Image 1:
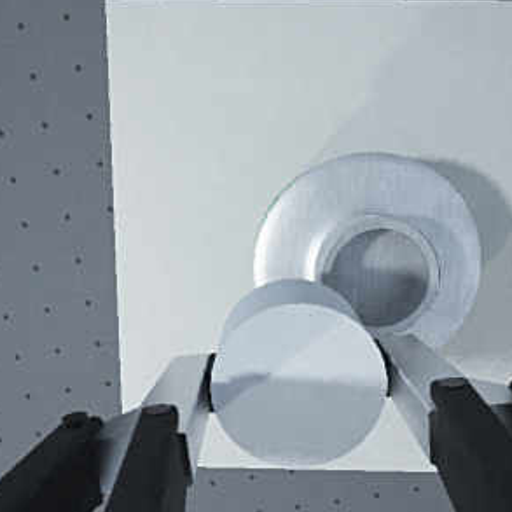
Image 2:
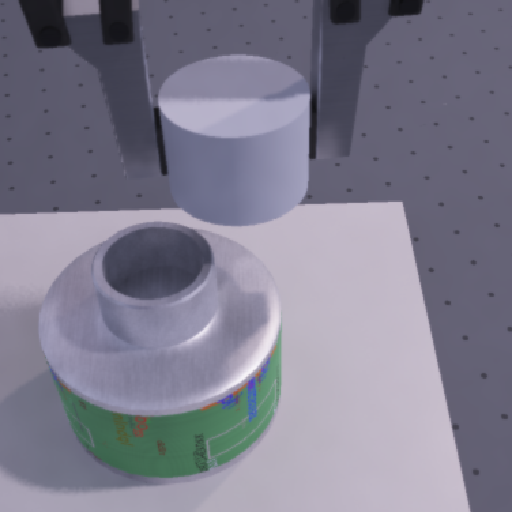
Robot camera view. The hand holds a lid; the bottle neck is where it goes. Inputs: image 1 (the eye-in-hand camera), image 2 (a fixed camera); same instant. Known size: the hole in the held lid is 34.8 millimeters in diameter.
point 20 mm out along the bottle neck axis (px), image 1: [396, 290]
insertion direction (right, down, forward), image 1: [0.02, -0.22, 0.98]
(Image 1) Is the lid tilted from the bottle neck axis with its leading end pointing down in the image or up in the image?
up
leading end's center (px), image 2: [239, 182]
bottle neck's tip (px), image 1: [379, 278]
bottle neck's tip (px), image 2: [152, 261]
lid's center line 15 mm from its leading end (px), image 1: [295, 369]
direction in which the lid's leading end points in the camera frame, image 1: [0.01, -0.27, 0.96]
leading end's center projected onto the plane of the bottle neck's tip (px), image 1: [289, 337]
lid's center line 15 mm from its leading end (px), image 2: [236, 136]
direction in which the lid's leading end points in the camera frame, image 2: [0.01, 0.66, 0.75]
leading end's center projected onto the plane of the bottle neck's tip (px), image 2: [240, 215]
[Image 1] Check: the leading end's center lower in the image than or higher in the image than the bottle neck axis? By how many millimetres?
17 mm lower
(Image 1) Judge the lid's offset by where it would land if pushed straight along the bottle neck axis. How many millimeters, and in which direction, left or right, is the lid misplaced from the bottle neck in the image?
25 mm, left
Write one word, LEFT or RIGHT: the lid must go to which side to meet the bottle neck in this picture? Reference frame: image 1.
RIGHT
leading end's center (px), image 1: [291, 349]
